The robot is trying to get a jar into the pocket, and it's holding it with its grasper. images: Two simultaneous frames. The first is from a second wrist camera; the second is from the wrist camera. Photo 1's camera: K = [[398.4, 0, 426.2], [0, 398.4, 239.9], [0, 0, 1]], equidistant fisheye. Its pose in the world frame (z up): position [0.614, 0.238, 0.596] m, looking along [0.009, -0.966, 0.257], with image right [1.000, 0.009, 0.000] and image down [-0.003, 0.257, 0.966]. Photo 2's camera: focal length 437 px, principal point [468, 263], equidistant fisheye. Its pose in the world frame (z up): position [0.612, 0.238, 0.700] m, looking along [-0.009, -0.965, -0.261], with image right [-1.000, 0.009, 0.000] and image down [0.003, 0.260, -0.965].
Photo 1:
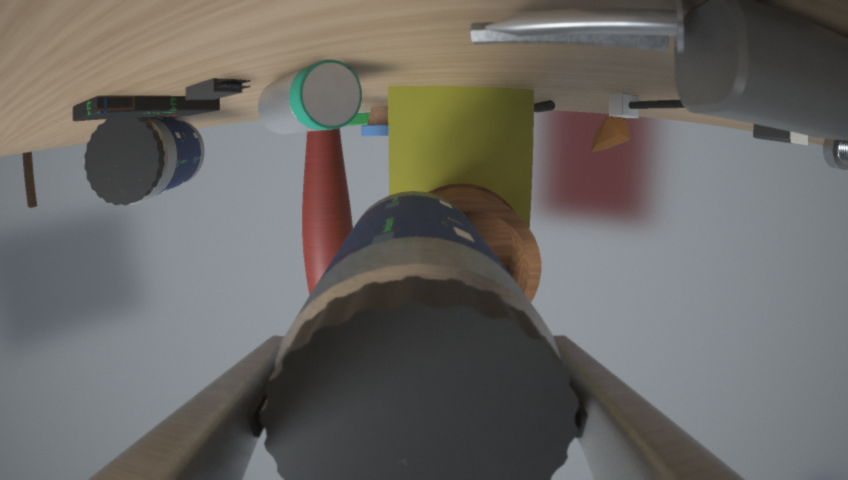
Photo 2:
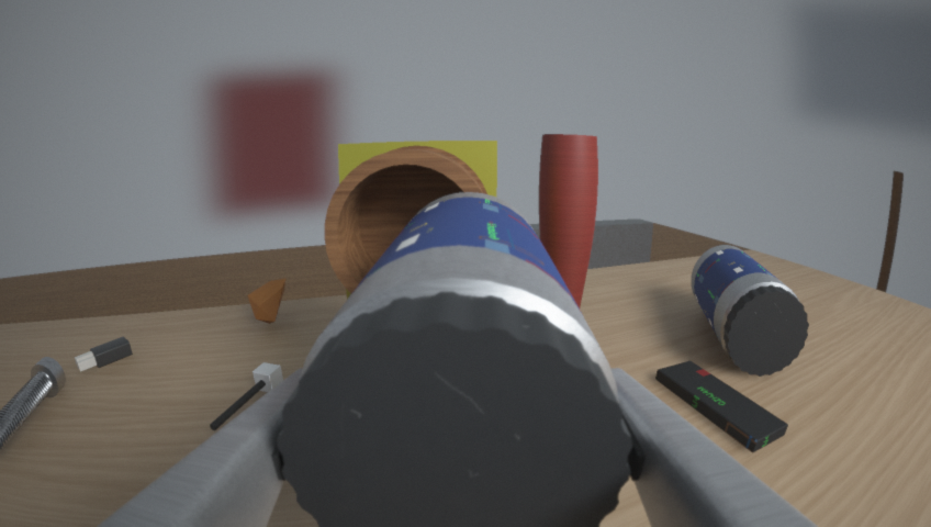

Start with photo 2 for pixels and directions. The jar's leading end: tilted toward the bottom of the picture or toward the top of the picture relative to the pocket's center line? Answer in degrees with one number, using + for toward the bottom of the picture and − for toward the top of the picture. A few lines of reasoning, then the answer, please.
Leading end at [469, 263]
50 mm back along its center line: [465, 307]
If it were straight, that would be at [470, 304]
The difference has a component of 3.0 px toward the bottom of the picture
At about 2.92 px/mm, that's 3.0 / 2.92 = 1.0 mm
Its back end leans asin(1.0 / 50) = 1° that way, so its leading end points toward the top of the picture
Answer: -1
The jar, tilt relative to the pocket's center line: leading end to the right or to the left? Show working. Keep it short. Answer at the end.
Leading end at [469, 263]
50 mm back along its center line: [465, 307]
If it were straight, that would be at [470, 304]
The difference has a component of 5.1 px to the left
At about 3.12 px/mm, that's 5.1 / 3.12 = 1.6 mm
Its back end leans asin(1.6 / 50) = 2° that way, so its leading end points to the right
Answer: Right
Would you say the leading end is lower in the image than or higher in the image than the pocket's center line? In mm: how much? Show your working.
Leading end at [469, 263], pocket at [406, 236]
Gap along the axis ≈ 4.5 mm
Pushed straight in, it lands at [469, 261]
Its miss has a component of 24.4 px toward the bottom of the picture
Scale that way ≈ 2.23 px/mm
Offset = 24.4 / 2.23 = 10.9 mm
Answer: 10.9 mm lower
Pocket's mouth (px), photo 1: [468, 273]
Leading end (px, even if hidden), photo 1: [413, 255]
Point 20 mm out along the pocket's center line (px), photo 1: [473, 288]
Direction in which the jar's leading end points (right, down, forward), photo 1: [-0.04, -0.24, 0.97]
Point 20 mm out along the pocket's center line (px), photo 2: [400, 247]
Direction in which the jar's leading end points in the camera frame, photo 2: [0.02, -0.28, 0.96]
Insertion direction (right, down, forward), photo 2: [-0.01, -0.26, 0.97]
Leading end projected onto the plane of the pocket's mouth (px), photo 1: [413, 252]
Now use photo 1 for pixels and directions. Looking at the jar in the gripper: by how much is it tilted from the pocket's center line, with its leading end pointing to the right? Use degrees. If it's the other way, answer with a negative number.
-2
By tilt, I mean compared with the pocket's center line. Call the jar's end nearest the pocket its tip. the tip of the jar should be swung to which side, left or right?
right
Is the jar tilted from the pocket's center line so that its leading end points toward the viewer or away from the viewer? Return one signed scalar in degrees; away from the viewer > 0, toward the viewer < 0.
1
